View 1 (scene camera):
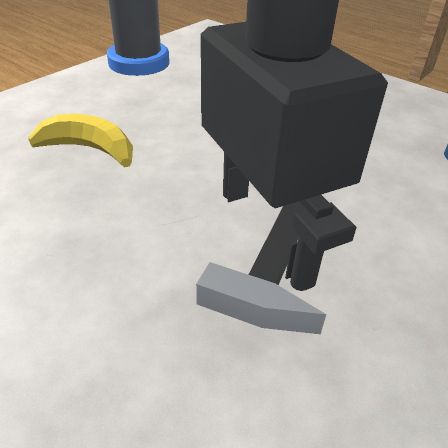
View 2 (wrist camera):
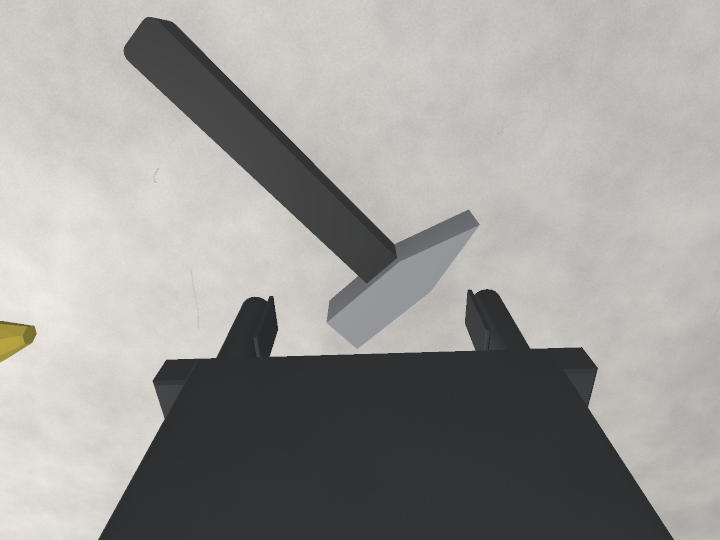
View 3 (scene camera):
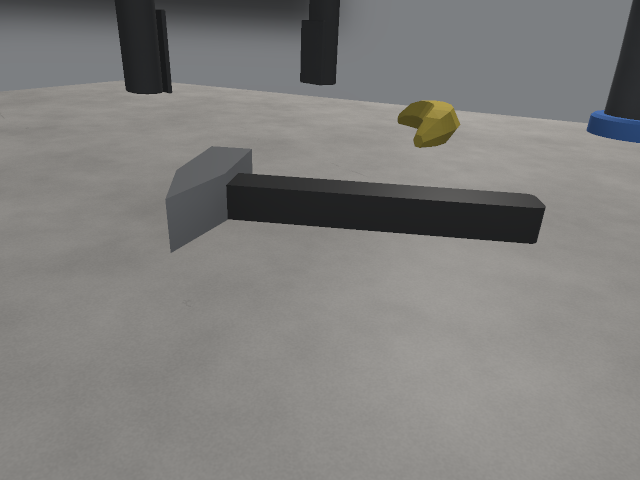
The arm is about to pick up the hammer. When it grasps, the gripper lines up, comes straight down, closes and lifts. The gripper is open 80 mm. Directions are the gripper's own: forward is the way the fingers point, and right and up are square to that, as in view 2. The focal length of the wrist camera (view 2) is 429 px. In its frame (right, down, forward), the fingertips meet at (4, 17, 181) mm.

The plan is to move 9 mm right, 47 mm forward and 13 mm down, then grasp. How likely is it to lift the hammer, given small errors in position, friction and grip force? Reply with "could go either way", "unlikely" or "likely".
likely

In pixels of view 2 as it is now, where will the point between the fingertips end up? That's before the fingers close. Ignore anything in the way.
(386, 282)

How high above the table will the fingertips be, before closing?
14 mm

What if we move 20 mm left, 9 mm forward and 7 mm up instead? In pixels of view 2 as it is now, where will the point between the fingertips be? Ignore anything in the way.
(322, 286)
